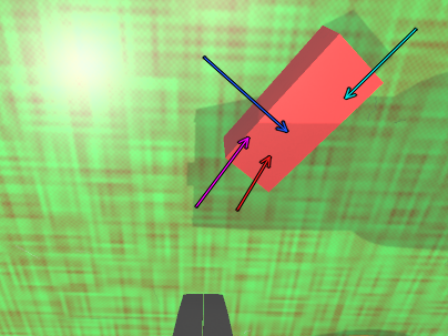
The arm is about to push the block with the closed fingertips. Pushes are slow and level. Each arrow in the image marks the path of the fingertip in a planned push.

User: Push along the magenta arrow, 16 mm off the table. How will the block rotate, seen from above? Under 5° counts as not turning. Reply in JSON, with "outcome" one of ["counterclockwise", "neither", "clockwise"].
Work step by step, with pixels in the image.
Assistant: The push goes from [196, 206] to [248, 137].
In the image, it goes mostly up.
The center of mass is at [294, 113]. Projected to the push's height, it's at [296, 117].
The push's line passes left of the center of mass.
Pushing up, left of the center of mass, turns it clockwise.
Answer: {"outcome": "clockwise"}
